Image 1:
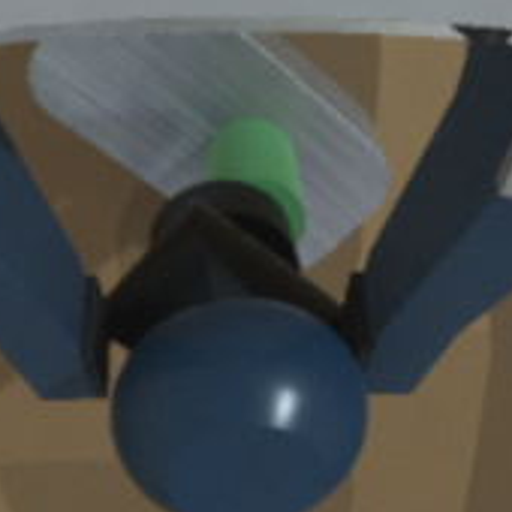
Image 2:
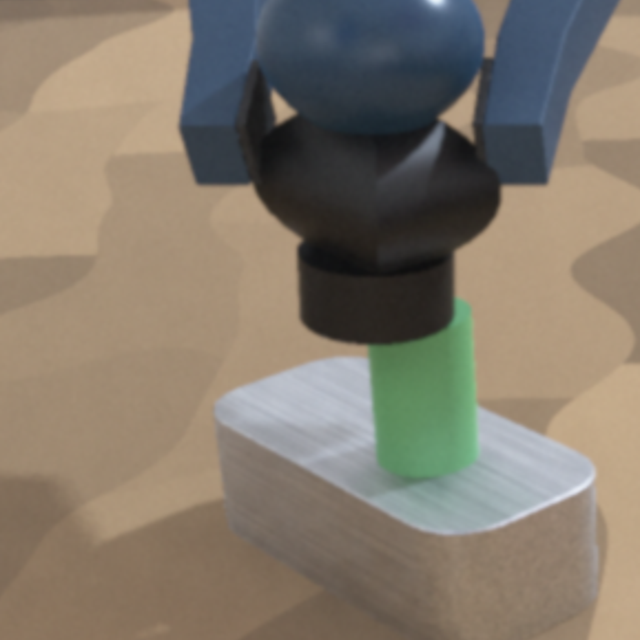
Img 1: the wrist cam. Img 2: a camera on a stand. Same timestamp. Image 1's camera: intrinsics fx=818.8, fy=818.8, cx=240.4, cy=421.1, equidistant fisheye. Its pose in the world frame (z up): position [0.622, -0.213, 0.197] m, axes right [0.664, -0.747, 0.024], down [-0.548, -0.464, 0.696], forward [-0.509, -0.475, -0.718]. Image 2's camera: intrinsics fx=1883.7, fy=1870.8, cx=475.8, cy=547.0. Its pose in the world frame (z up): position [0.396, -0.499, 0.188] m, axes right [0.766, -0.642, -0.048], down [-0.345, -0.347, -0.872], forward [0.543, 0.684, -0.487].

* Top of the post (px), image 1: (255, 223)
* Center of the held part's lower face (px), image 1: (220, 242)
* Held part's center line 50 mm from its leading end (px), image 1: (242, 443)
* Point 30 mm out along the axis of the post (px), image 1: (263, 326)
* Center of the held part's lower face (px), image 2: (377, 315)
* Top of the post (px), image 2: (418, 312)
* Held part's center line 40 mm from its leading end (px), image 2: (371, 74)
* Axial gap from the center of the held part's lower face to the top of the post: 0.8 mm
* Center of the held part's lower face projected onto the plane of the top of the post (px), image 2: (377, 320)
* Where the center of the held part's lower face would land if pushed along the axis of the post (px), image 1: (220, 240)

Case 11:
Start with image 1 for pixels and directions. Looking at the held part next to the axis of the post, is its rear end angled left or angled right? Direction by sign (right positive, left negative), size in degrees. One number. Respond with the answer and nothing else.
2.9

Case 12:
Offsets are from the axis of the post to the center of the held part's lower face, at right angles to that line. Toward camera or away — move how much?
3.2 mm toward the camera.

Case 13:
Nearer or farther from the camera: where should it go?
nearer
